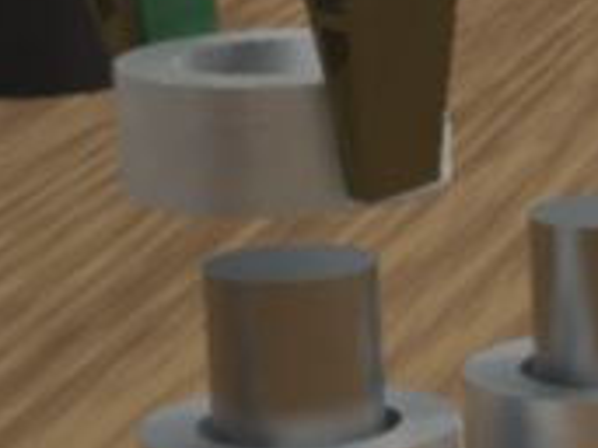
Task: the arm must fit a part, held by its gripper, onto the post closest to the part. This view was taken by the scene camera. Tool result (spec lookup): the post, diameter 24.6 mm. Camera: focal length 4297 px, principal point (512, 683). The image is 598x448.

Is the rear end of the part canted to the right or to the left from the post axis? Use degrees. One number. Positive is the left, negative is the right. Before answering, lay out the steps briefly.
Leading end at (286, 184)
10 mm back along its center line: (282, 112)
If it were straight, that would be at (282, 112)
The difference has a component of 0.0 px to the right
At about 7.32 px/mm, that's 0.0 / 7.32 = 0.0 mm
Its rear end leans asin(0.0 / 10) = 0° that way
So: 0
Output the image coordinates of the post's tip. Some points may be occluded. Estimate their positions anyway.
(290, 262)
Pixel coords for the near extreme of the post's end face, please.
(291, 281)
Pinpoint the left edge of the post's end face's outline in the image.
(201, 266)
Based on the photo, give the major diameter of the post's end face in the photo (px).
177
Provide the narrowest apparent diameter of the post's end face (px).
38
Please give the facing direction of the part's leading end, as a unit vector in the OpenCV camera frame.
[0.04, 0.95, 0.31]
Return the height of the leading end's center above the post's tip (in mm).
10.9
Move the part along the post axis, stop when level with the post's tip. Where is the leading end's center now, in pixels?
(290, 262)
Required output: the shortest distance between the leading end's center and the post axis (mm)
0.0
